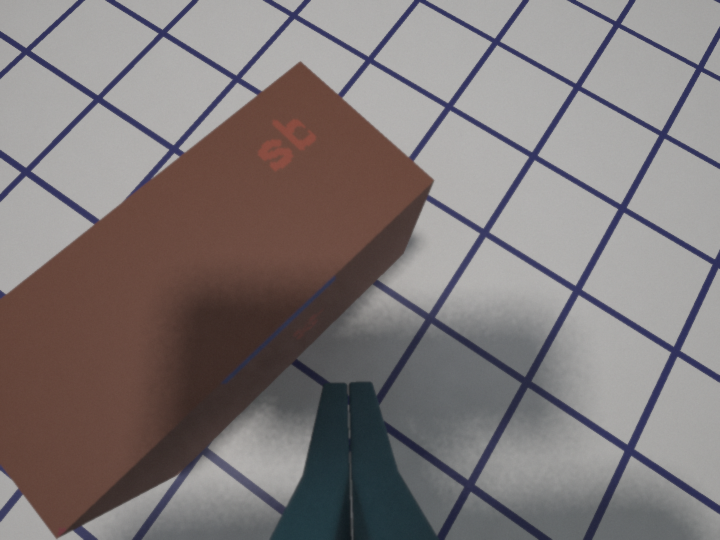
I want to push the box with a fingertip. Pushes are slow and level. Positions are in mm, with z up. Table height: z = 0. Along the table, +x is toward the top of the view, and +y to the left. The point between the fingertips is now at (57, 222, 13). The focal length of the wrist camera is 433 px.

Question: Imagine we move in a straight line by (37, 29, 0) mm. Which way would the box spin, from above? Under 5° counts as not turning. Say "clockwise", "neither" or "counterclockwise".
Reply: counterclockwise

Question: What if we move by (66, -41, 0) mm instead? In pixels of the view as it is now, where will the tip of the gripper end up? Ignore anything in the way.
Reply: (513, 141)

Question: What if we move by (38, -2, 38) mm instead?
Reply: (363, 165)

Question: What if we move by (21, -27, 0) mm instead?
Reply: (467, 317)

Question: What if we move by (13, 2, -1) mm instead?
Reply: (341, 356)
